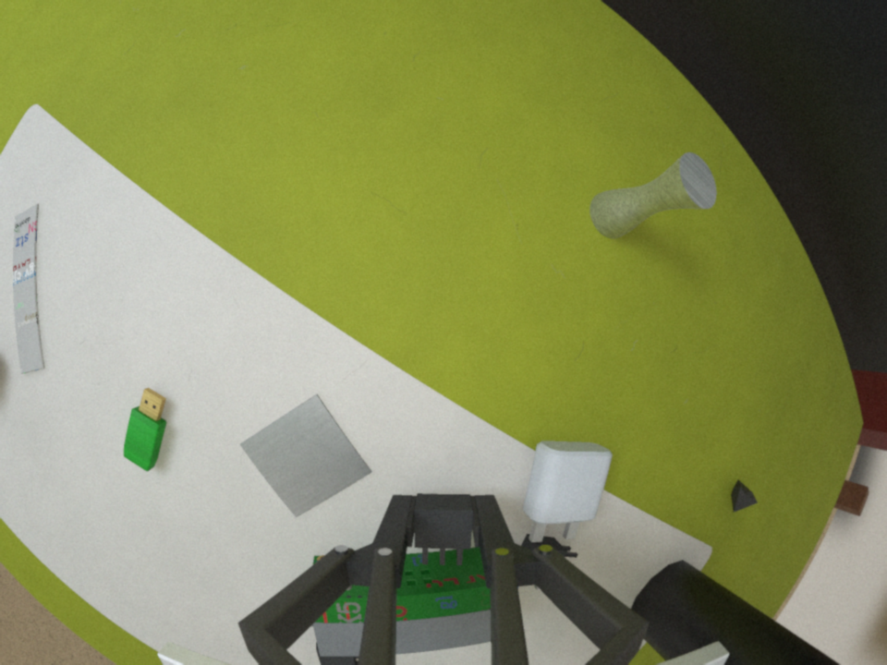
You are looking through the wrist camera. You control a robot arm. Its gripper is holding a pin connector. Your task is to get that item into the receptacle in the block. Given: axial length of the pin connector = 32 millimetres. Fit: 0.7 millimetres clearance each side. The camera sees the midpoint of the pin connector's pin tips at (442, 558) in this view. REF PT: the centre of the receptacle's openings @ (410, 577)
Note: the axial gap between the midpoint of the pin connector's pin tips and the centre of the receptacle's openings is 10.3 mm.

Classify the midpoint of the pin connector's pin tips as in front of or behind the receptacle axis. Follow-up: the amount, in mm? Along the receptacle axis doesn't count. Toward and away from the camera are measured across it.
Behind, 2.5 mm
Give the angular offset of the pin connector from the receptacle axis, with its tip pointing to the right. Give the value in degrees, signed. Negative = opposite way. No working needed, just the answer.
0
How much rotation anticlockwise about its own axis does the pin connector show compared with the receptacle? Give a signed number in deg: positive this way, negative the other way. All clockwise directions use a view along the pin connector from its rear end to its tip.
-12
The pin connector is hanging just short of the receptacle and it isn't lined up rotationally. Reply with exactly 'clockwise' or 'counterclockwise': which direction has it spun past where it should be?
clockwise
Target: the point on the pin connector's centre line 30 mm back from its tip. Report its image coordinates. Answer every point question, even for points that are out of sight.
(443, 506)
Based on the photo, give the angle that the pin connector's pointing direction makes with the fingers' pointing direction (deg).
89°
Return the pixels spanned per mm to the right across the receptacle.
2.1
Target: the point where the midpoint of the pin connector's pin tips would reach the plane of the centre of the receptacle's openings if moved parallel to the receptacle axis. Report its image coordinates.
(441, 574)
